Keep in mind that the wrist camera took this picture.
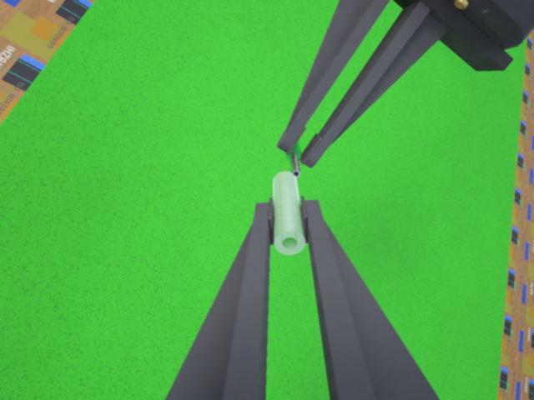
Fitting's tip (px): [296, 173]
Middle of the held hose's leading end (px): [284, 181]
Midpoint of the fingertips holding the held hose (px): [287, 208]
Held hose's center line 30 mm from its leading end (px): [288, 224]
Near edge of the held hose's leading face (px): [283, 171]
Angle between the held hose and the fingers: 5 degrees
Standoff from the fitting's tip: 2 mm
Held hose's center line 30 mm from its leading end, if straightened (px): [286, 218]
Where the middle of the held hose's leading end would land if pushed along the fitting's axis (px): [284, 179]
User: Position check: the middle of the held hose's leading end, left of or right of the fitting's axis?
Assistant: Left
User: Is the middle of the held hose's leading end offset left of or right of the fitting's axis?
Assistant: Left
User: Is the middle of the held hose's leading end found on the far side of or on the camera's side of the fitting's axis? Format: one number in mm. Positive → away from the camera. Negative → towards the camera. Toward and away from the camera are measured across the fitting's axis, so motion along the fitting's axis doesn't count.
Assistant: 2
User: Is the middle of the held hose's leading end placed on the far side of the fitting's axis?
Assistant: Yes
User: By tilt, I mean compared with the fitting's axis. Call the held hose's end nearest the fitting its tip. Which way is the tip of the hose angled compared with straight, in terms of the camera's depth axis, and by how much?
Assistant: Toward the camera, 5°
